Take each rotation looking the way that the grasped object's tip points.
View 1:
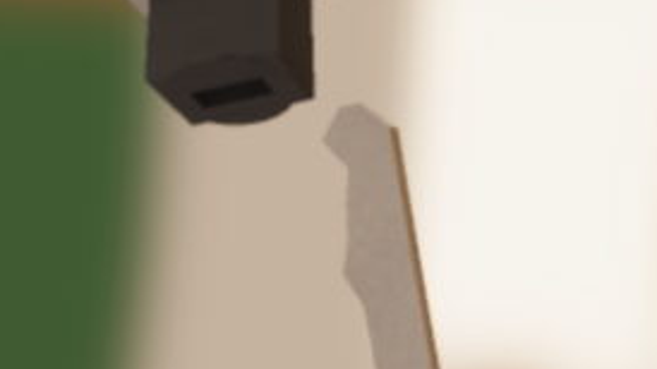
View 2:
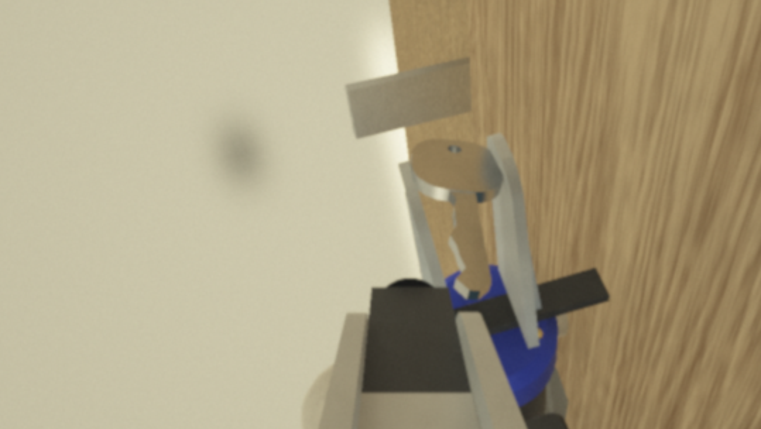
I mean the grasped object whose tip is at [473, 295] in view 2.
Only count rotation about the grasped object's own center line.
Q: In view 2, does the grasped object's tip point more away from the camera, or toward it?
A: toward

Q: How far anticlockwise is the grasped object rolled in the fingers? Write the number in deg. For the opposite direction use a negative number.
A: 21

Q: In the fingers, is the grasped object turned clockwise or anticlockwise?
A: anticlockwise
